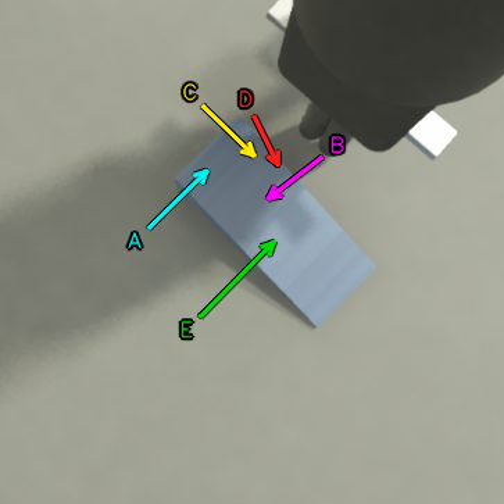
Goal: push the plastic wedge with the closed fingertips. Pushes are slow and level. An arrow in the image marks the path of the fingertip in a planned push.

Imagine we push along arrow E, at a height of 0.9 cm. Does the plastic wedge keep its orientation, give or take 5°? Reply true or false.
false
